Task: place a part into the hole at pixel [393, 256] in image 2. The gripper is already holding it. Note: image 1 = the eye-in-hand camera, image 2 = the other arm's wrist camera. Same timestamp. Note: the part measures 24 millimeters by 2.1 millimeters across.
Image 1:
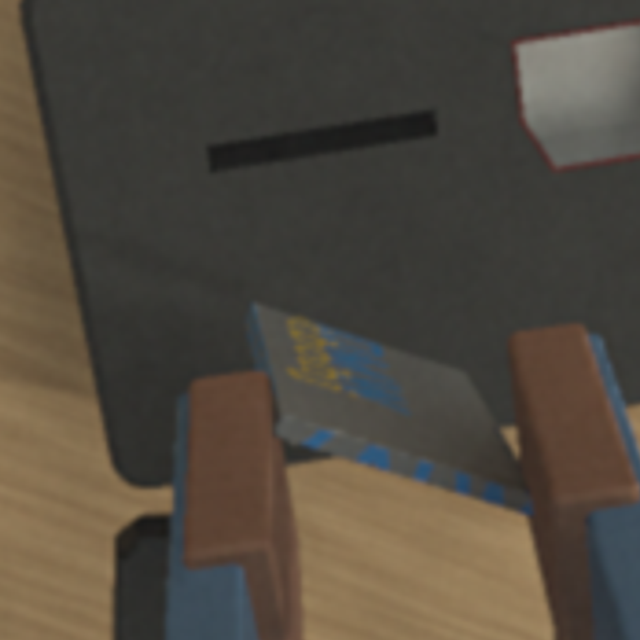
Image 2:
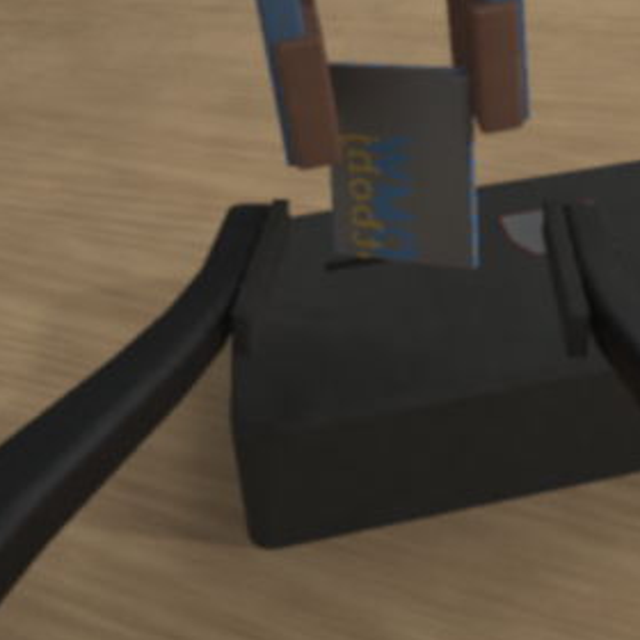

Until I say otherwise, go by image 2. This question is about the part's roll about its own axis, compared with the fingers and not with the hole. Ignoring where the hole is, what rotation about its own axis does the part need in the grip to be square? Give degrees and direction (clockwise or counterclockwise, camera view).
29° counterclockwise
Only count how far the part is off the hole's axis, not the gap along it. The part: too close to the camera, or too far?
Too close
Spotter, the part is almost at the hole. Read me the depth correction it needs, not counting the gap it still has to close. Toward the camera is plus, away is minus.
-19 mm
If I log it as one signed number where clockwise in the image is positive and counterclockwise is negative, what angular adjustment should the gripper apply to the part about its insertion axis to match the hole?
-30°
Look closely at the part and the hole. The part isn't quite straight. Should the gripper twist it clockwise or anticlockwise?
anticlockwise
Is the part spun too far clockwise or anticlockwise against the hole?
clockwise
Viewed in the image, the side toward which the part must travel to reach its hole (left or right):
Left
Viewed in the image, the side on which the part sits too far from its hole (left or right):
Right
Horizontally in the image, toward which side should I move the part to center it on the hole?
The left.
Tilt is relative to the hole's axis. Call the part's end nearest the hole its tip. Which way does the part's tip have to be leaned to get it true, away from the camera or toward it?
Away
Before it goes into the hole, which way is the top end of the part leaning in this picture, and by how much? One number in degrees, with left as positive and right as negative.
-3°
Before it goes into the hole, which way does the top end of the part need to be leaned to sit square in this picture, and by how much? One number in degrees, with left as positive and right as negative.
3°
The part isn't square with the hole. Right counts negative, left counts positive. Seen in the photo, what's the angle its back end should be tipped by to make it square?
3°
